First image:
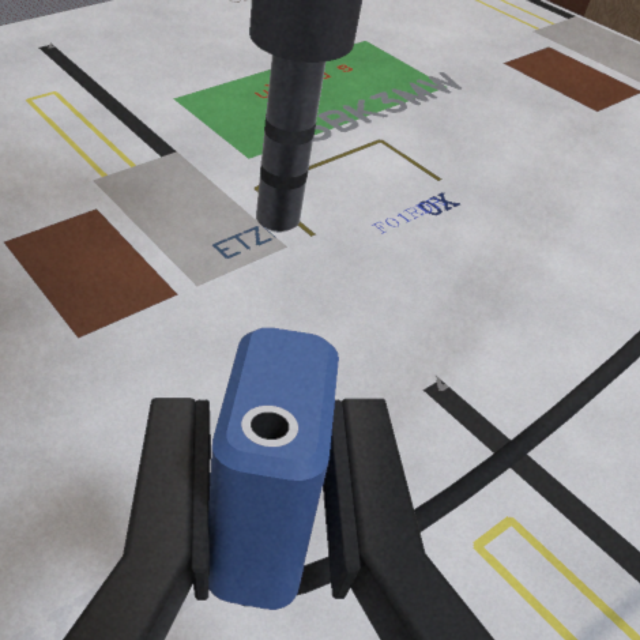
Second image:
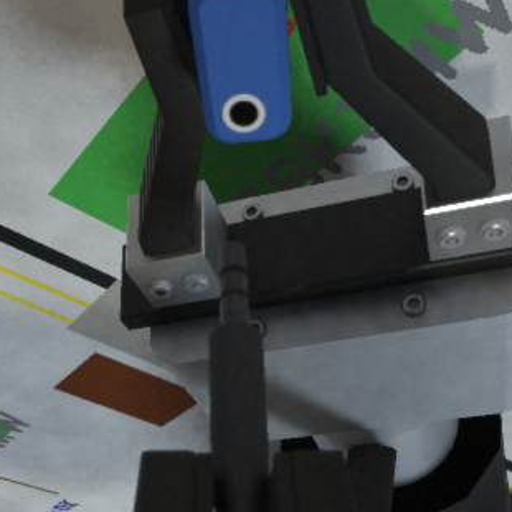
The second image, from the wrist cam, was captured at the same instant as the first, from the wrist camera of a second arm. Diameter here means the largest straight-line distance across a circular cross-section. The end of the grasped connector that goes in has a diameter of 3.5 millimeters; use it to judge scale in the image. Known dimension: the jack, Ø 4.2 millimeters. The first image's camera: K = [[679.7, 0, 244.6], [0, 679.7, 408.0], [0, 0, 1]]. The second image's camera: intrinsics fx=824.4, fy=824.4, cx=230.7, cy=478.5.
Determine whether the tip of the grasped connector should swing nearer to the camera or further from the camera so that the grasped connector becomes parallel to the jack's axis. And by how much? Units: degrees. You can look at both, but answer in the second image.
Further, 7°
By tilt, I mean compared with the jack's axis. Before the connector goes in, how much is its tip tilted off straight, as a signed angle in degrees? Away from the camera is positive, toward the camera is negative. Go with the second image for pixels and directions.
-7°
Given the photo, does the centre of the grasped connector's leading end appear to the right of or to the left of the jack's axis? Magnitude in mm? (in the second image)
Left, 1.3 mm
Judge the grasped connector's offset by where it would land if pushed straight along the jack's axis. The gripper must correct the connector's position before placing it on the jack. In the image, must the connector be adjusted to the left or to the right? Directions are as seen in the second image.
To the right
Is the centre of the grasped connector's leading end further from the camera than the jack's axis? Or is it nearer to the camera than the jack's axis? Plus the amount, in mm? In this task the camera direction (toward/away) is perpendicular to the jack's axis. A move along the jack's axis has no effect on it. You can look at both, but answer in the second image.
Further, 1.9 mm
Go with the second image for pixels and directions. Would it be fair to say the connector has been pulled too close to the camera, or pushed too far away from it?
pushed
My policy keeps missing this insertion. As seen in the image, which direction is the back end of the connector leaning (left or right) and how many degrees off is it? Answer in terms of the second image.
Right, 2 degrees
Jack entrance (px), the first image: (269, 425)
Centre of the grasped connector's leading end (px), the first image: (277, 222)
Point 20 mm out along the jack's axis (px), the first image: (291, 263)
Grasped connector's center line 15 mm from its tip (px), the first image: (303, 20)
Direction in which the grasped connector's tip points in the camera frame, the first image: [-0.07, 0.62, 0.78]
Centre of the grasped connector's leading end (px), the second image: (232, 247)
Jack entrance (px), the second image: (243, 113)
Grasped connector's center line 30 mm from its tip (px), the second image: (239, 458)
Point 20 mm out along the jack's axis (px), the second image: (243, 210)
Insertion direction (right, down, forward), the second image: [0.01, -0.86, 0.52]
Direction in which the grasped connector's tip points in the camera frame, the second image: [-0.03, -0.91, 0.42]
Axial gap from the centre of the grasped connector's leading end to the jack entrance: 24.6 mm
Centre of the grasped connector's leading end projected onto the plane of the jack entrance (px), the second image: (234, 125)
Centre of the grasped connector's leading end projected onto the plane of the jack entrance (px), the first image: (253, 435)
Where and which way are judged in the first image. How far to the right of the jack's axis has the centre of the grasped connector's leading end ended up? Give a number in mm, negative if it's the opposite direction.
-1.6
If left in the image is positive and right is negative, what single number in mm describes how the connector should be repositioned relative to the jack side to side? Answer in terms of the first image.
-1.6 mm
